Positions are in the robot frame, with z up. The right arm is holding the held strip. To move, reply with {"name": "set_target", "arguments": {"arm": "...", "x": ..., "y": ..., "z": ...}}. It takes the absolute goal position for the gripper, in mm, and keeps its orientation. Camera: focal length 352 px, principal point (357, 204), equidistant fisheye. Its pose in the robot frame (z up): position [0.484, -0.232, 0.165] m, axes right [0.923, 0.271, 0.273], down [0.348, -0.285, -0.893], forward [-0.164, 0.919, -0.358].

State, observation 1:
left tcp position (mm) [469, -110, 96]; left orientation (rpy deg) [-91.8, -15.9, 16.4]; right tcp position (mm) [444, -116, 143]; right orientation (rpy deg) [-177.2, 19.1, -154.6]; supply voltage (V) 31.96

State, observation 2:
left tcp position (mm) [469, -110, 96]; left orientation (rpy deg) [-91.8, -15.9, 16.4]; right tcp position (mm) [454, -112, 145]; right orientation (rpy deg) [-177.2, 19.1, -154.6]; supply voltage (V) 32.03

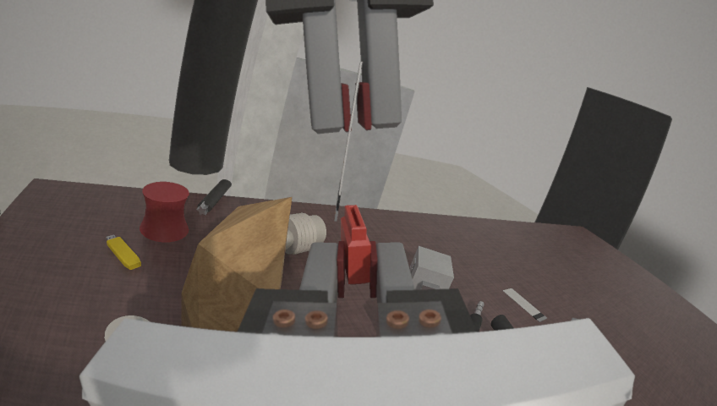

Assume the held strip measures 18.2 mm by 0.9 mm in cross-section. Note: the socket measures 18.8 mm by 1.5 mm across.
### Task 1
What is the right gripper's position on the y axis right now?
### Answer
-112
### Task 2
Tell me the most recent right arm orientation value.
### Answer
[-177.2, 19.1, -154.6]
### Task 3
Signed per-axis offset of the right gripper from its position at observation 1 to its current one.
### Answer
[10, 4, 2]
